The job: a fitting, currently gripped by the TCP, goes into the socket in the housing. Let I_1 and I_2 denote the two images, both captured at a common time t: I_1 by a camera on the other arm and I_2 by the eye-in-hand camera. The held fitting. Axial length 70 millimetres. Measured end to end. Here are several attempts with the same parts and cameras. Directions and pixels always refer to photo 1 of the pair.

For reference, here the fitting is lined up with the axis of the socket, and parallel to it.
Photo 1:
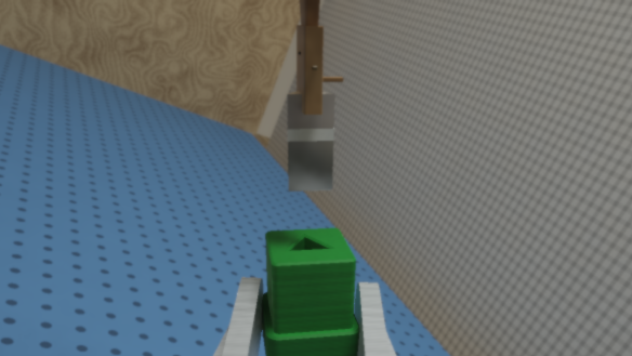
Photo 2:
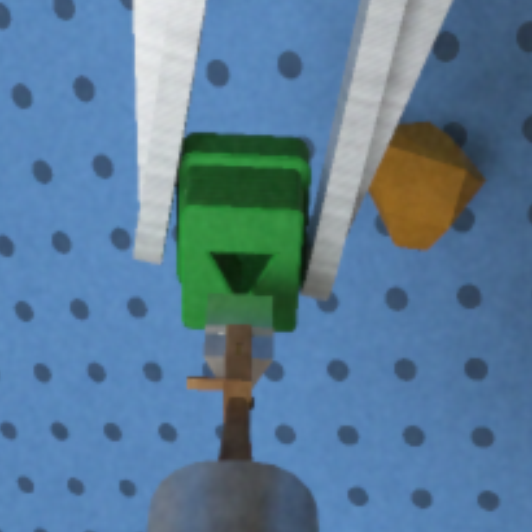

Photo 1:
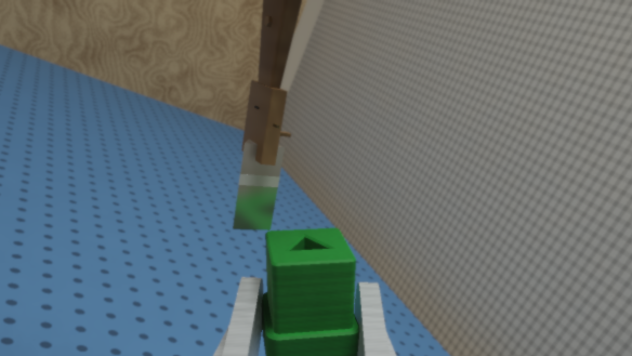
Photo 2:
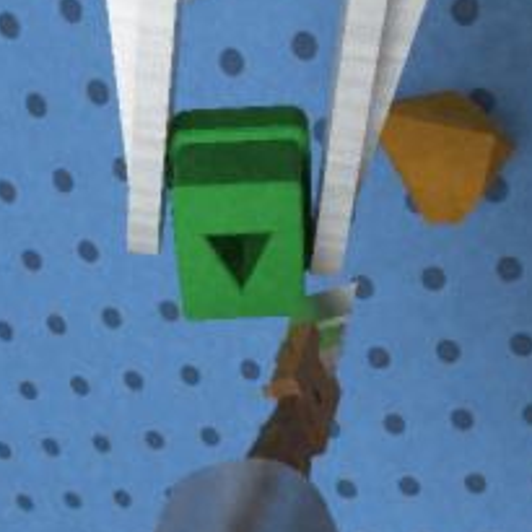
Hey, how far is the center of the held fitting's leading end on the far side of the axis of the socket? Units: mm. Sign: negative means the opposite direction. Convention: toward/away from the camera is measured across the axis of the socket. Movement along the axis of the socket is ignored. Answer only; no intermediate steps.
5.5
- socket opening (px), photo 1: (308, 244)
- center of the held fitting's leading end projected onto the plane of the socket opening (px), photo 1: (247, 235)
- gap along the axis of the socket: 2.0 mm

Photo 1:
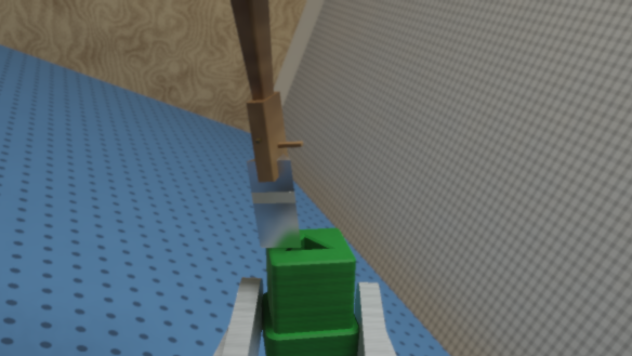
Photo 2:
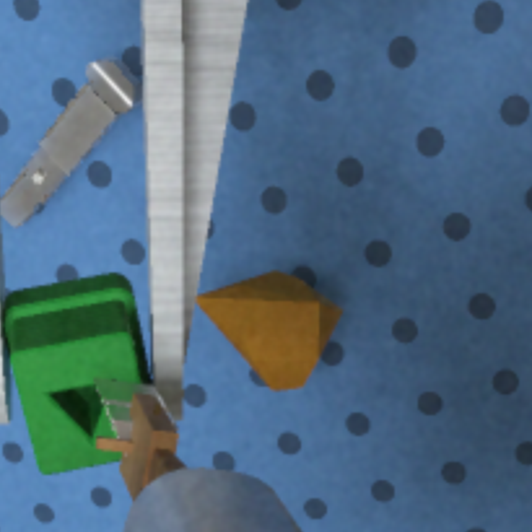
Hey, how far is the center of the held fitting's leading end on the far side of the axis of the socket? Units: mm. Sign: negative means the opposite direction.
-1.1
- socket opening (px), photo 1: (308, 244)
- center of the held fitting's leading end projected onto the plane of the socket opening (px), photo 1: (284, 246)
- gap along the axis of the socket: 0.7 mm

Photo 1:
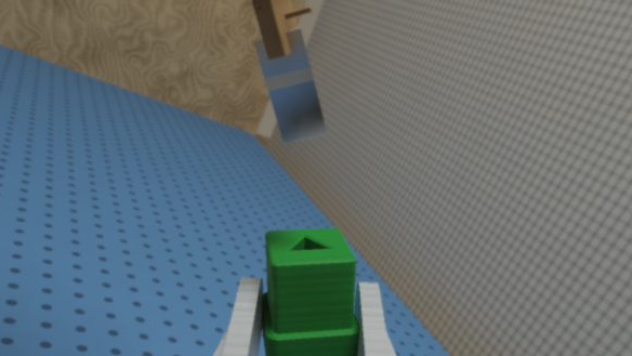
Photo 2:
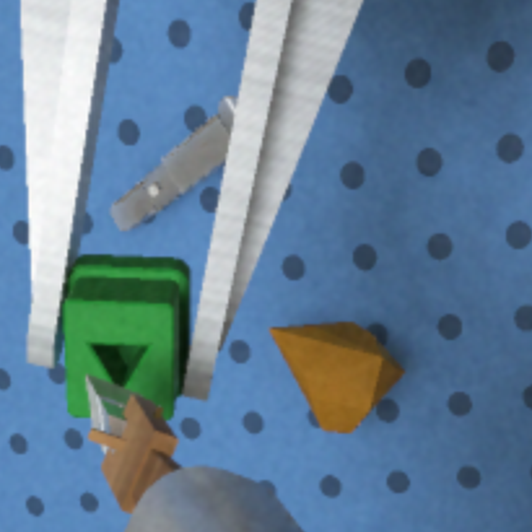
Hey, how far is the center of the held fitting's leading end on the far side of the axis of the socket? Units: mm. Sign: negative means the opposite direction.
-1.5
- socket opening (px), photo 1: (308, 244)
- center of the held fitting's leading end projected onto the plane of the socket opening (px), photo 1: (308, 246)
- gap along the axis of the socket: 21.6 mm

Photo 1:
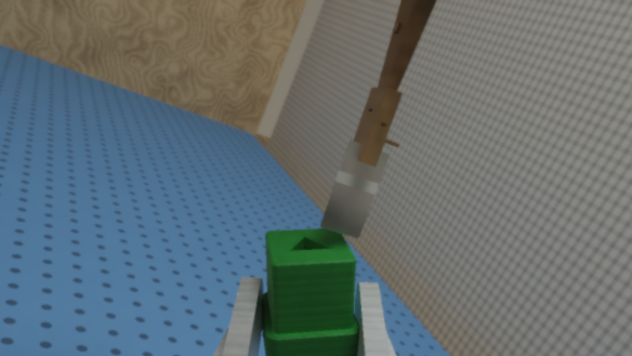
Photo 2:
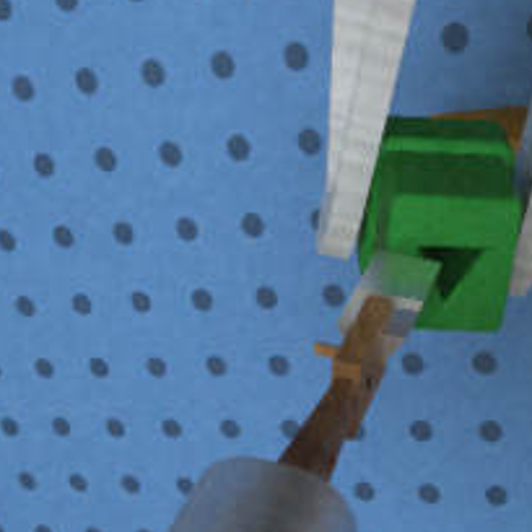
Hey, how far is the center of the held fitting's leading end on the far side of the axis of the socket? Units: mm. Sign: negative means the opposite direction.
0.6
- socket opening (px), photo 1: (308, 244)
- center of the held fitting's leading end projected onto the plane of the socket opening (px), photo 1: (336, 243)
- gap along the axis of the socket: 2.8 mm
